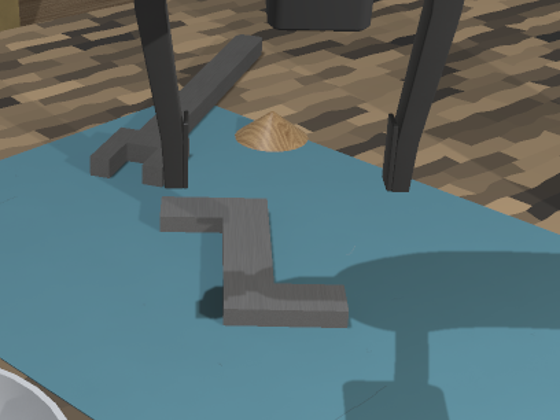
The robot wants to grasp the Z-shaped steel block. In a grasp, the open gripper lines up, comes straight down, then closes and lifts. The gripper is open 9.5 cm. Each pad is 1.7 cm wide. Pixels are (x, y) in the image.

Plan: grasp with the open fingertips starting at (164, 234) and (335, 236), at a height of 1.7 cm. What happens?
The fingers miss it, and close on air.
